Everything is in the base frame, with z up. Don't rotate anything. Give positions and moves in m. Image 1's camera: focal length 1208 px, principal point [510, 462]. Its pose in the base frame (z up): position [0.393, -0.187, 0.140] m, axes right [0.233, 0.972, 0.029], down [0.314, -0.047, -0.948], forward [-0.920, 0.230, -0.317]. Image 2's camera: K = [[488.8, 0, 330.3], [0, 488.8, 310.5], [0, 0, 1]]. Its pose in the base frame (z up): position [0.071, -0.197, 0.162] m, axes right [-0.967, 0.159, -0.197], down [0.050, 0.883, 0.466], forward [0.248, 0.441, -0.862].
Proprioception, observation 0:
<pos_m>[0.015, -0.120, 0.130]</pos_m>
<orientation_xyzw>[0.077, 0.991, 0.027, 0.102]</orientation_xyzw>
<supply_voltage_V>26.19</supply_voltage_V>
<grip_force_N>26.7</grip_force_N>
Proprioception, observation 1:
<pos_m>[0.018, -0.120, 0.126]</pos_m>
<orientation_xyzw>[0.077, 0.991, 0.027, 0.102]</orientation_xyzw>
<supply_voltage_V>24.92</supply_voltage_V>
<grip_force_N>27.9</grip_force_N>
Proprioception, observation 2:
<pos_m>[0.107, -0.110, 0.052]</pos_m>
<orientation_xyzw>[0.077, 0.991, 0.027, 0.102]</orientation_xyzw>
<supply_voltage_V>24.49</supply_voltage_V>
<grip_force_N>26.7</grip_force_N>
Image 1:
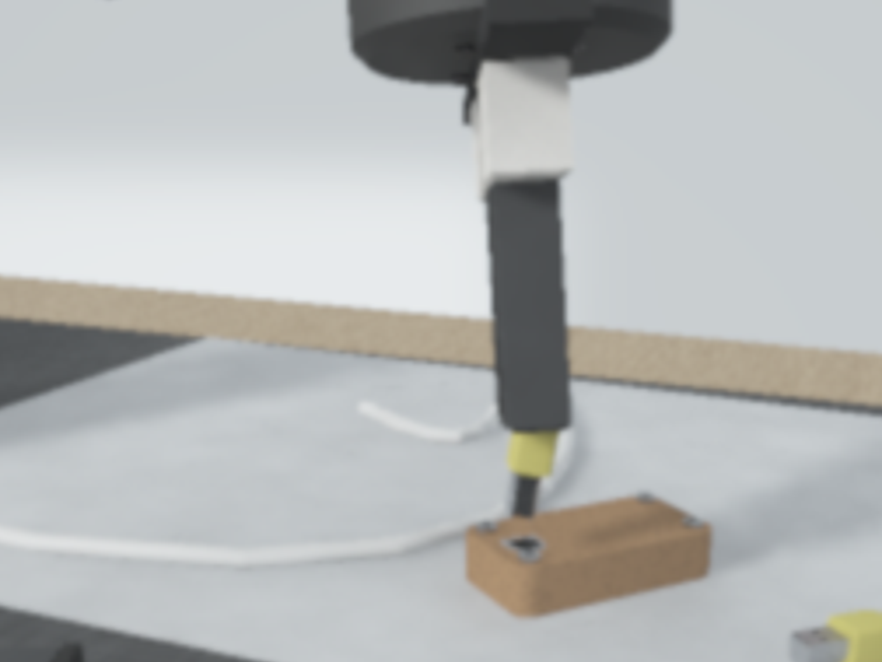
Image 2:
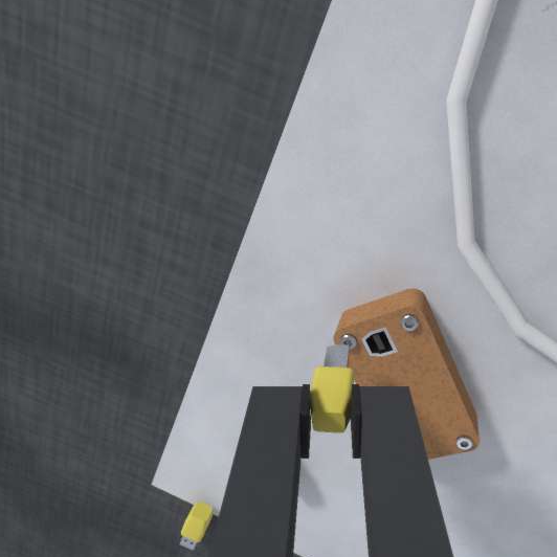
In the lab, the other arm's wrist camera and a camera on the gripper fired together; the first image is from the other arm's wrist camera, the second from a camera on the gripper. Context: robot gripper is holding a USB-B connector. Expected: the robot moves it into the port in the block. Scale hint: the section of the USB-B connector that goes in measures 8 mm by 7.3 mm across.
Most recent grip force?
26.7 N
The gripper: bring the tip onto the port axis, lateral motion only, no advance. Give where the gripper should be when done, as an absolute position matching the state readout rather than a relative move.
[0.096, -0.105, 0.052]
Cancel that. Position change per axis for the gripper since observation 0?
[0.092, 0.010, -0.078]
